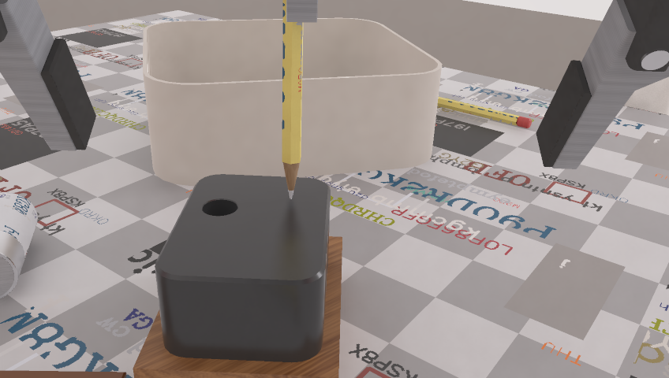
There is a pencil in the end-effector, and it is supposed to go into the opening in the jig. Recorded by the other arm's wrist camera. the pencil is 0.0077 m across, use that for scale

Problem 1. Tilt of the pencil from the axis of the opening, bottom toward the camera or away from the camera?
Toward
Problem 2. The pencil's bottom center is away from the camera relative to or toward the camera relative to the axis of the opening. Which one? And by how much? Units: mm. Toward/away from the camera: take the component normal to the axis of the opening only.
Away, 5 mm
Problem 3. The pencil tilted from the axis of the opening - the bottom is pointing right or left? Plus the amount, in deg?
Left, 1 degree
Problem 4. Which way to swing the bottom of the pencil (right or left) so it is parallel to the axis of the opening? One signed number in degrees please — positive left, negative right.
-1
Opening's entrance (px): (219, 207)
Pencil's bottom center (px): (290, 198)
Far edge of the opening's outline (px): (220, 199)
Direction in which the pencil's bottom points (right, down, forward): [-0.04, 0.92, 0.40]
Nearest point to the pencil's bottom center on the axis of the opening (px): (219, 206)
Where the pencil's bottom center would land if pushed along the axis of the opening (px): (290, 199)
